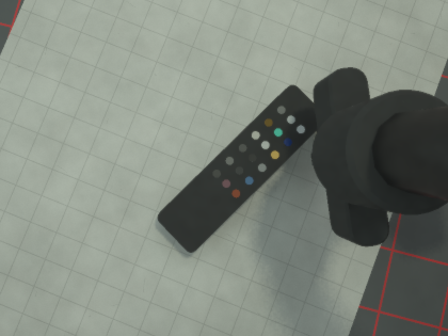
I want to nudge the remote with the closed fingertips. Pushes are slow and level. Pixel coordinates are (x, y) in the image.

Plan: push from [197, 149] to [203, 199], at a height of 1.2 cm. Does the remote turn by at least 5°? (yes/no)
yes

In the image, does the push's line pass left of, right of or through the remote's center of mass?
Left of it

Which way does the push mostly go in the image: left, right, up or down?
down
